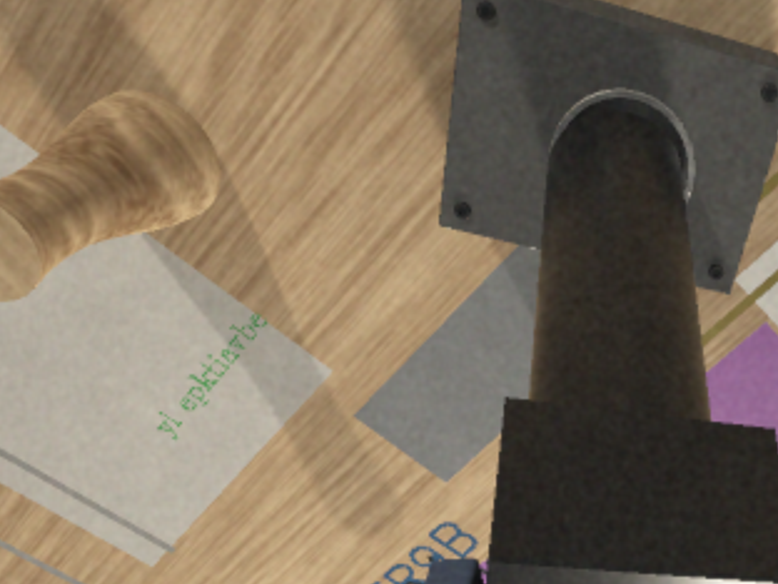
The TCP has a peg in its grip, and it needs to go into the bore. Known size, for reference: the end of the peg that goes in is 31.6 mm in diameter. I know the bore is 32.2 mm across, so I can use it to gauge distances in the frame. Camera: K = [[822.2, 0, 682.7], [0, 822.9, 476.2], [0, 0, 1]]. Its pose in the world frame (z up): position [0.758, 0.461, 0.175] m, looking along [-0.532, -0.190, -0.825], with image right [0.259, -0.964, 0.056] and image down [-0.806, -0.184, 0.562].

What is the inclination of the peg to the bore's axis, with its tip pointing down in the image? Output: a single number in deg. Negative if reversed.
-16
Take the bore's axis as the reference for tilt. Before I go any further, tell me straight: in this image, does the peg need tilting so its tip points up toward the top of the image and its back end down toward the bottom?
No
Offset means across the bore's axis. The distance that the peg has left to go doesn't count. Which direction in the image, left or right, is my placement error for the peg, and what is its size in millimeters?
Left, 1.7 mm
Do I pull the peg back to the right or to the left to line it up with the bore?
right
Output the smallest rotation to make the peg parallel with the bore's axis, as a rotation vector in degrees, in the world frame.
[-5, 15, 0]
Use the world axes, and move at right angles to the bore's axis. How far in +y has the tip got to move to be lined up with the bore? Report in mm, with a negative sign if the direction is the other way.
-1.6
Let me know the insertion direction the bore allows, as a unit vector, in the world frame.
[0.00, 0.00, -1.00]
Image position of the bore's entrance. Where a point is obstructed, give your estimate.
(622, 169)
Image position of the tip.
(614, 175)
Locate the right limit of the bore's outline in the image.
(688, 168)
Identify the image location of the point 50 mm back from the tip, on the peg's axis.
(617, 309)
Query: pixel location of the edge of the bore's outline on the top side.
(619, 97)
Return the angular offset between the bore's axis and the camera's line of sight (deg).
14 degrees
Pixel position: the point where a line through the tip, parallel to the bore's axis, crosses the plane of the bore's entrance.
(615, 169)
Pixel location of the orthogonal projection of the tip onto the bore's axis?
(622, 175)
